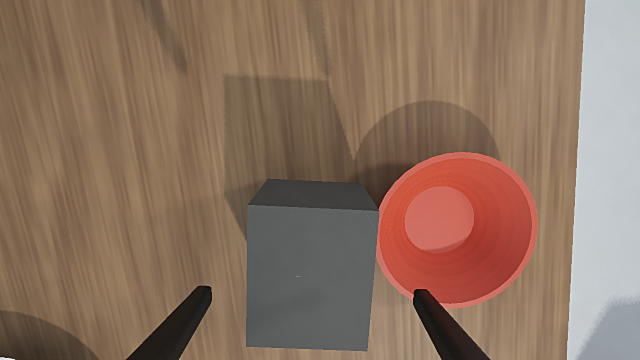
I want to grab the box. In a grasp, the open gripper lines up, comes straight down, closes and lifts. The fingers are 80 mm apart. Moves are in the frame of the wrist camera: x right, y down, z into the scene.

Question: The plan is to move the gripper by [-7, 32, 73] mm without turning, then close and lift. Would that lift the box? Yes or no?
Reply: Yes

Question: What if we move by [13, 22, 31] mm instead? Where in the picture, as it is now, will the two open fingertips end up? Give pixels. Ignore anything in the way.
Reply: [259, 317] and [422, 320]

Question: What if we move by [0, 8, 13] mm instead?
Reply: [221, 303] and [404, 305]

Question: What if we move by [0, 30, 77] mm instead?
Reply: [251, 300] and [378, 301]

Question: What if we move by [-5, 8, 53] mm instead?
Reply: [233, 275] and [377, 278]

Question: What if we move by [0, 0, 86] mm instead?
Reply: [254, 249] and [376, 251]

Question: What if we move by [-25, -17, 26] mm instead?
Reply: [175, 240] and [344, 243]

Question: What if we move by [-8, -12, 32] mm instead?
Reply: [216, 248] and [378, 250]
